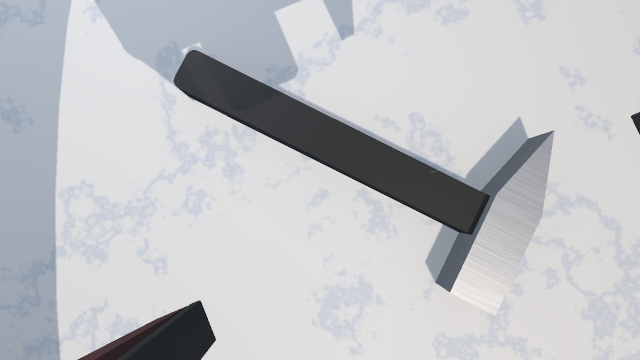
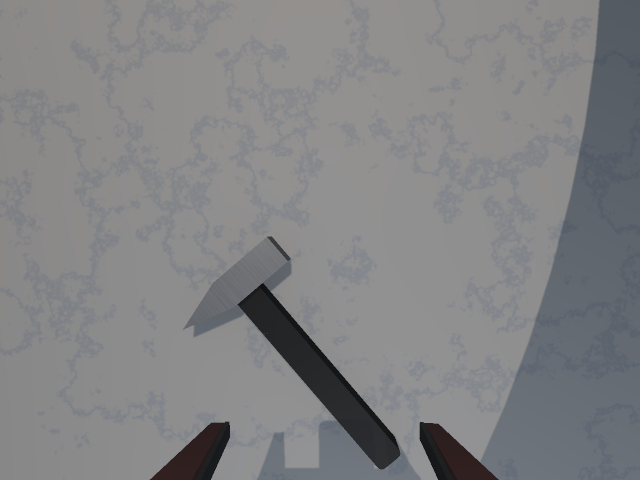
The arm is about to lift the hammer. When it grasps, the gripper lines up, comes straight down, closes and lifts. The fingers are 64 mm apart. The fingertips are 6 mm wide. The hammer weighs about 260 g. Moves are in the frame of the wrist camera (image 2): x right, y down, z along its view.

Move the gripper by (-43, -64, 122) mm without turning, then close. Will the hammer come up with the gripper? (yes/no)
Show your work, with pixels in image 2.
Open fingertips: (213, 240) and (306, 240)
Their height above the table: 11 mm
Way in: clear.
The fingers overlap it by 10 mm from their tips.
They meet a corner or a slope.
That's too steep for friction to hold.
Answer: no
